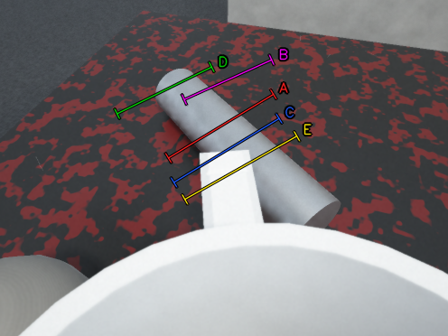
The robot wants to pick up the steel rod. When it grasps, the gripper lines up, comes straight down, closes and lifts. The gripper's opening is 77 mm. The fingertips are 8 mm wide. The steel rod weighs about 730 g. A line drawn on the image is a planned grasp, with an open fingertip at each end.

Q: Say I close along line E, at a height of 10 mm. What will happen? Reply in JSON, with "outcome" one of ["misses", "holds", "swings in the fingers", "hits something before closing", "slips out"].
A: {"outcome": "holds"}
